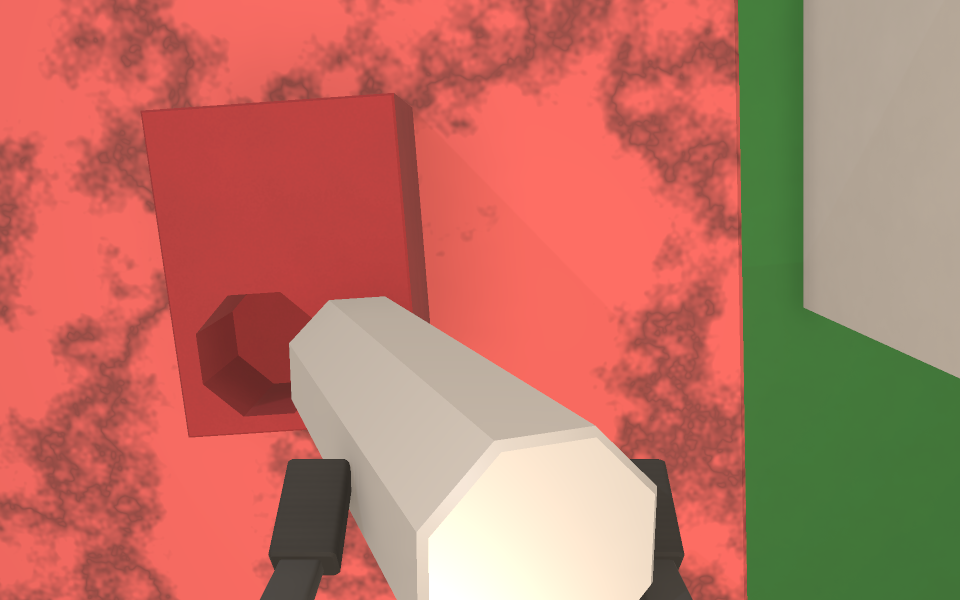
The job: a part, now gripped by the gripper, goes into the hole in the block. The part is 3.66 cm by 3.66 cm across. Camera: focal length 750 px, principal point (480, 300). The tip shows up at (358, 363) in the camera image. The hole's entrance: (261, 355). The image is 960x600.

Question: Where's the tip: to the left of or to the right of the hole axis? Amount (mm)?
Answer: 31 mm right
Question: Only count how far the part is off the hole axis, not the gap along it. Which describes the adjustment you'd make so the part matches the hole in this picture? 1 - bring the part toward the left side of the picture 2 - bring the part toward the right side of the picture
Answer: 1
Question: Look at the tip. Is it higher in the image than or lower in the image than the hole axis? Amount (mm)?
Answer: 2 mm higher
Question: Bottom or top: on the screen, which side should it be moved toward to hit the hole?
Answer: bottom
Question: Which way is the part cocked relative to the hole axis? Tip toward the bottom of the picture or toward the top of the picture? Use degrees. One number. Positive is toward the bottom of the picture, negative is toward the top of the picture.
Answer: 0
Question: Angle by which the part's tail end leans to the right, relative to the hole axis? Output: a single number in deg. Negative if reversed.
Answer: 22
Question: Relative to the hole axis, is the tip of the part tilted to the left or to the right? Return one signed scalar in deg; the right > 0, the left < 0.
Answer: -22
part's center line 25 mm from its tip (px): (382, 388)
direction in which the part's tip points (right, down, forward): [-0.38, -0.17, 0.91]
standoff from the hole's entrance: 17 mm
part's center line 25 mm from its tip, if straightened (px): (341, 391)
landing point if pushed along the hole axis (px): (367, 347)
